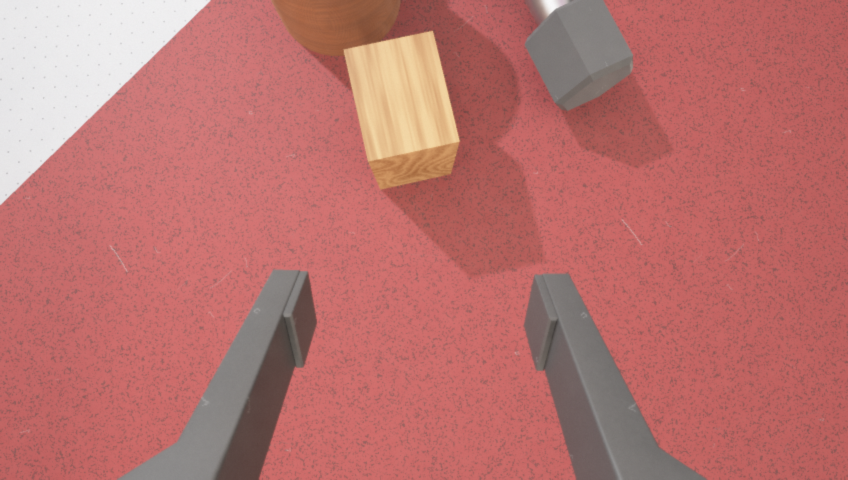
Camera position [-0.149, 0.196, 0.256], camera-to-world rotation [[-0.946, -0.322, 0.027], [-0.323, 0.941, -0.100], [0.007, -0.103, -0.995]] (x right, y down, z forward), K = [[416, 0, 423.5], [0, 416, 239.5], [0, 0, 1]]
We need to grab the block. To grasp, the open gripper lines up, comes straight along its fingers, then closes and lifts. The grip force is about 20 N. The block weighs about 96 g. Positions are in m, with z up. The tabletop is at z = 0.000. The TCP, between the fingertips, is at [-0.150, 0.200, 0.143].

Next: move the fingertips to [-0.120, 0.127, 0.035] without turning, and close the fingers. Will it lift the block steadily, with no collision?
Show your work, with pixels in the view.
Open fingertips: [359, 144] and [465, 146]
Their height above the table: 0.035 m
Way in: clear.
The fingers overlap it by 0.030 m from their tips.
Width at the pads: 0.049 m
Once gripped, the pads press on it about 5° from head-on.
Weight: about 96 g
Center of mass: [403, 119]
The pads can hold that.
Answer: Yes

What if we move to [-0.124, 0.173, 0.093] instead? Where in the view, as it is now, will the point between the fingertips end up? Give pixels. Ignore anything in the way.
[381, 206]

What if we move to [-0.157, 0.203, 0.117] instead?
[440, 309]

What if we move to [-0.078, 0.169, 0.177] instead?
[130, 36]

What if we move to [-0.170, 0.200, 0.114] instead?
[478, 315]
